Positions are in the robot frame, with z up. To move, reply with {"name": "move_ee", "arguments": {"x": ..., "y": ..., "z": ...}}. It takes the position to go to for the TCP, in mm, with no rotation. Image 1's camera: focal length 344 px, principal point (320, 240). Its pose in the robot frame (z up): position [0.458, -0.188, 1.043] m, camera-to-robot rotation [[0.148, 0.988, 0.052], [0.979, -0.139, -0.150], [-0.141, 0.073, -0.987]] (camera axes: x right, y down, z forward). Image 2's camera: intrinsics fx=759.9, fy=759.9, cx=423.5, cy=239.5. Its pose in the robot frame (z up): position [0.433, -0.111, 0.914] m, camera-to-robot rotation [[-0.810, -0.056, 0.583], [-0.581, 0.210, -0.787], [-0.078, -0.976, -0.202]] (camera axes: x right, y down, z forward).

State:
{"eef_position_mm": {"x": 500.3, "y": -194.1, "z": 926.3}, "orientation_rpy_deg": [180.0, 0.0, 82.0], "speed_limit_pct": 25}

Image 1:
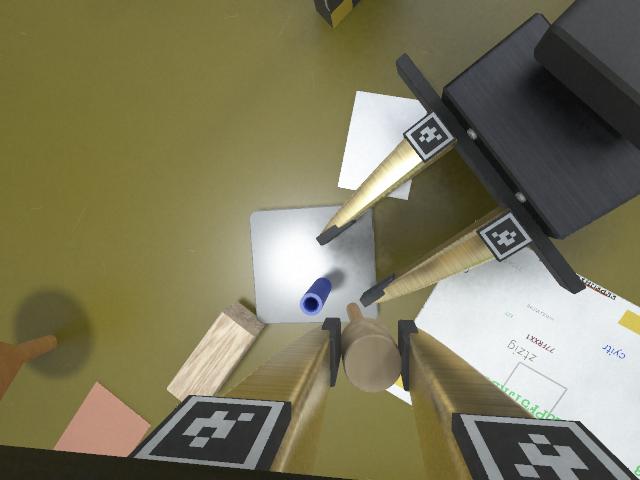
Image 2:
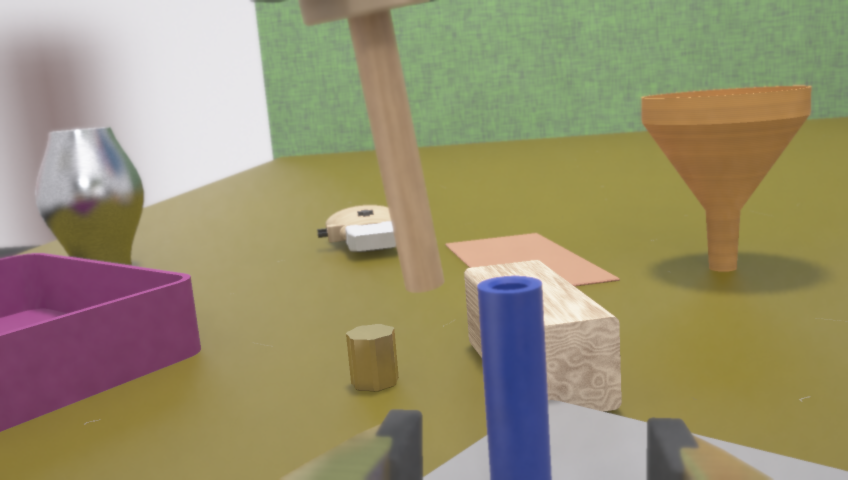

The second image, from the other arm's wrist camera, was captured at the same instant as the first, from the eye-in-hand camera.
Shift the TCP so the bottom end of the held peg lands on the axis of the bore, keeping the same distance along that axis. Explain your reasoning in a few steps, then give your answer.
Now at {"x": 500.3, "y": -194.1, "z": 926.3}
Move by {"x": -3.1, "y": -20.5, "z": 0.0}
x: 500.3 - 3.1 = 497.2
y: -194.1 - 20.5 = -214.6
z: 926.3 + 0.0 = 926.3
Answer: {"name": "move_ee", "arguments": {"x": 497.2, "y": -214.6, "z": 926.3}}
